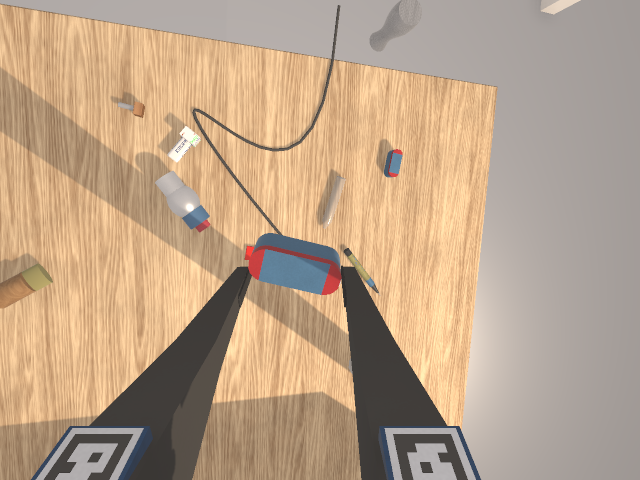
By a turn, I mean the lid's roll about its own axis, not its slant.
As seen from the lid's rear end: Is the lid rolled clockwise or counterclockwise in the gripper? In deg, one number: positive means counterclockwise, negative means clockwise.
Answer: -15
